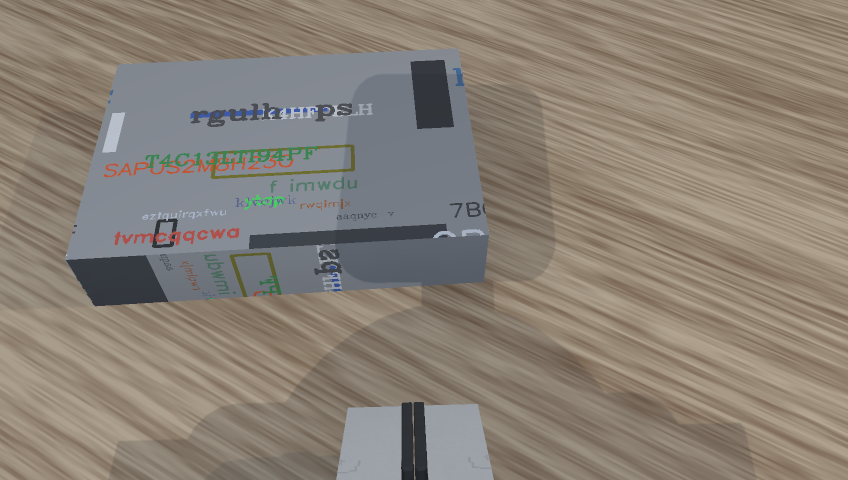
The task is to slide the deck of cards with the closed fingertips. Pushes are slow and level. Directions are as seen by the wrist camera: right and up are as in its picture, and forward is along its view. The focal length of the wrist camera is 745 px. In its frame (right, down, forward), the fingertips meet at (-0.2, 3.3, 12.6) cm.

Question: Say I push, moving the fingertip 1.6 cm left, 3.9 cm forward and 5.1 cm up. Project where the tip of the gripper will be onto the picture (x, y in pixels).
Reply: (342, 159)

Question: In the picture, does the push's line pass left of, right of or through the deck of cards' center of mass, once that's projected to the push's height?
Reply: Right of it

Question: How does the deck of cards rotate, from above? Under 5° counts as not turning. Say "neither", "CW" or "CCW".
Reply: CCW
